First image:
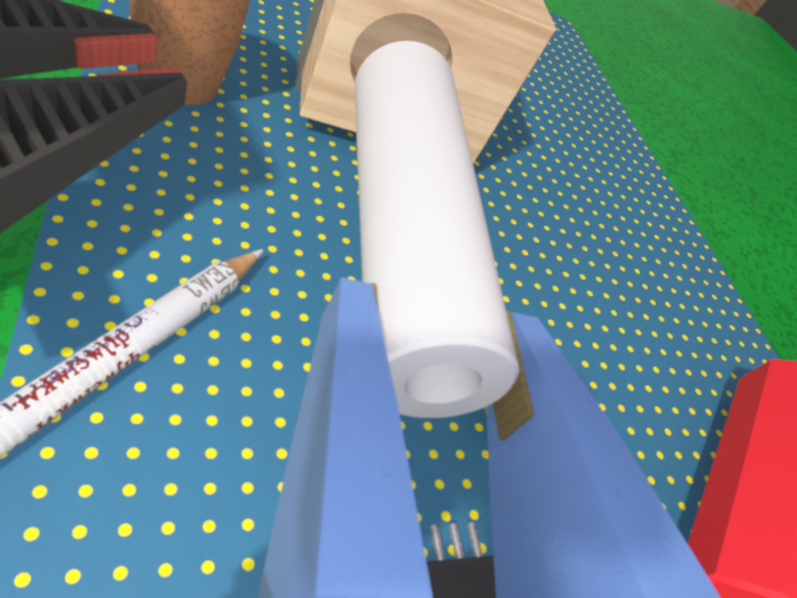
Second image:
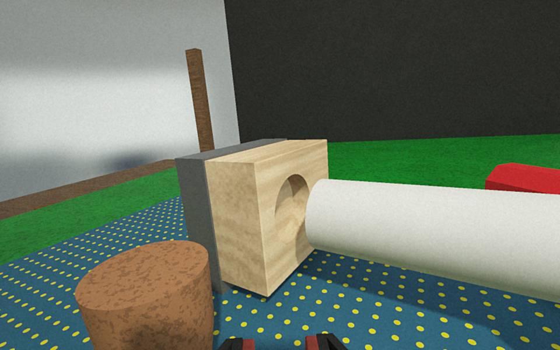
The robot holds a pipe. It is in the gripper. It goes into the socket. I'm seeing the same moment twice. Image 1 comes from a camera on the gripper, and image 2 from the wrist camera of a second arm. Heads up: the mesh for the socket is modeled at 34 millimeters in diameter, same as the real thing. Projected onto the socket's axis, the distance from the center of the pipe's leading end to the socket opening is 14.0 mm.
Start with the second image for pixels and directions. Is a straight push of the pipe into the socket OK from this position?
Yes. It's lined up and straight, so guide it straight in.
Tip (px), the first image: [404, 88]
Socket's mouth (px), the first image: [401, 64]
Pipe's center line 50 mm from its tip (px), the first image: [418, 195]
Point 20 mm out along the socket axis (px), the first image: [405, 99]
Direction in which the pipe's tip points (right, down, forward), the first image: [-0.07, -0.78, 0.62]
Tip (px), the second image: [321, 213]
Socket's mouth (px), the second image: [294, 209]
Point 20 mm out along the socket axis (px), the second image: [333, 214]
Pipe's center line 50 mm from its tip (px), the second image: [453, 232]
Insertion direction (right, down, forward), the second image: [-0.83, -0.06, 0.55]
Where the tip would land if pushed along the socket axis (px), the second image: [294, 209]
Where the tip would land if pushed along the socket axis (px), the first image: [401, 64]
